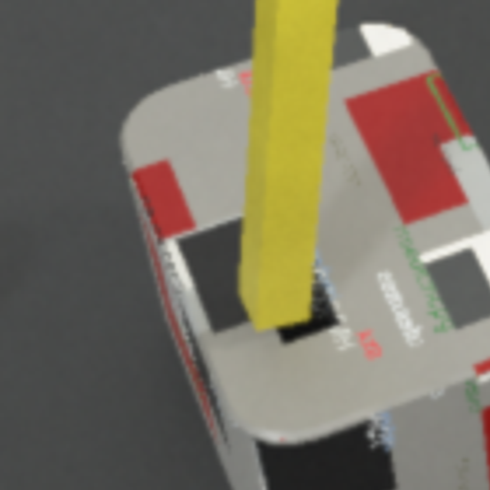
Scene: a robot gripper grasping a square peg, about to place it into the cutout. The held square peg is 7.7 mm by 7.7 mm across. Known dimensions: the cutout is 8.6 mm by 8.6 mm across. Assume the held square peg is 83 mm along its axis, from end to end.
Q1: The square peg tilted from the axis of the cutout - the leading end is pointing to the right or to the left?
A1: Left

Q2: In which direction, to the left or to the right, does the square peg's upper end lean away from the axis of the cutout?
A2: Right

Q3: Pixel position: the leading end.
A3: (273, 305)

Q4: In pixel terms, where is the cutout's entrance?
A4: (302, 312)

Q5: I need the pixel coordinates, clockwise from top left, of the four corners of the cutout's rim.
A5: (263, 300), (321, 280), (341, 324), (283, 345)

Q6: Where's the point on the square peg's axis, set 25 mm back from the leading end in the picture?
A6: (283, 180)

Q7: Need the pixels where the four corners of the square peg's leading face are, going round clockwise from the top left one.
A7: (238, 291), (291, 279), (309, 319), (255, 331)

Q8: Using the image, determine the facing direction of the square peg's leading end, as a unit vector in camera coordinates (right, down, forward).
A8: [-0.15, 0.74, 0.65]

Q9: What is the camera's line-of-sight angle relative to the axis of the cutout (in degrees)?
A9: 38

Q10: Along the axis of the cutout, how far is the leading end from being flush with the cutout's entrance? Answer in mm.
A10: 2.0 mm

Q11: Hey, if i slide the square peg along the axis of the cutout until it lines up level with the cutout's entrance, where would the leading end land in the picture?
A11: (275, 314)
